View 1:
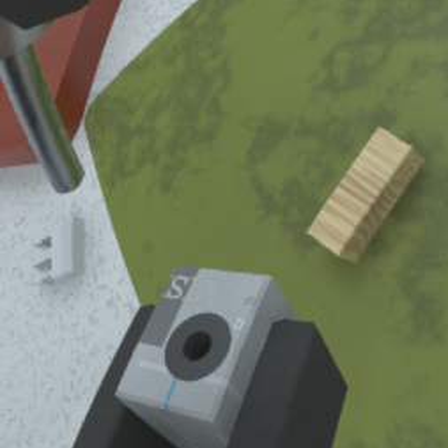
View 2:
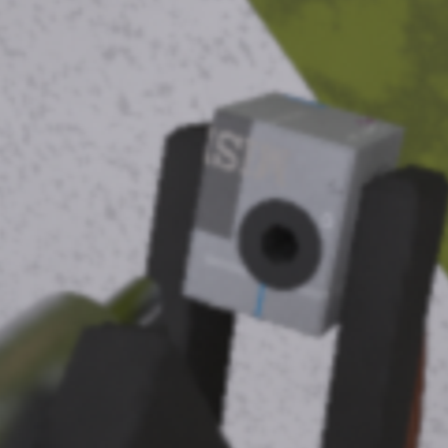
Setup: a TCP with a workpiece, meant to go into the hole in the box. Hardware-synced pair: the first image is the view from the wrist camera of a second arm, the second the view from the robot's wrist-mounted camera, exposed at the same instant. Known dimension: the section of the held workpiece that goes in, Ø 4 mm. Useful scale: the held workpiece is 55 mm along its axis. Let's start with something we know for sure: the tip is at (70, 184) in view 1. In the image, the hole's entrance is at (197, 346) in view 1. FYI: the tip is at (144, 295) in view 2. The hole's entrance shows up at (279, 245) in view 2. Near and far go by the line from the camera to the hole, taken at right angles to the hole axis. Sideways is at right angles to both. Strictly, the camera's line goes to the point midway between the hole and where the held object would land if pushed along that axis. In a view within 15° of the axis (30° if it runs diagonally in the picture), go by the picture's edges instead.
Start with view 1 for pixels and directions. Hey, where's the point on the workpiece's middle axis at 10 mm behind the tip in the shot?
(35, 106)
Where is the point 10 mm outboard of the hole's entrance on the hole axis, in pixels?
(160, 301)
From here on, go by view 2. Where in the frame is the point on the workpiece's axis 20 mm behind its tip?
(65, 363)
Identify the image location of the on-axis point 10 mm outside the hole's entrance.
(244, 265)
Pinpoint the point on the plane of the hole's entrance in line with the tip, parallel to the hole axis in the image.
(261, 231)
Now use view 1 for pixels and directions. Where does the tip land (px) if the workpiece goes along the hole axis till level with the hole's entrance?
(186, 338)
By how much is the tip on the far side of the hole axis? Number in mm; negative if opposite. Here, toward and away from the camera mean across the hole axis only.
2.5
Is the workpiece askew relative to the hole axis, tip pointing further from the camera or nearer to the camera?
Further
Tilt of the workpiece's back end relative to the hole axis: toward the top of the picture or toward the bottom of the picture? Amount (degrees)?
5.8 degrees up
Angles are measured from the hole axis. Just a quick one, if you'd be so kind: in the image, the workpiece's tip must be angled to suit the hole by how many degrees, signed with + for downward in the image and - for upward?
-5.8°
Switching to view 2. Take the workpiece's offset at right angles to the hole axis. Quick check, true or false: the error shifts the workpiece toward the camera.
False
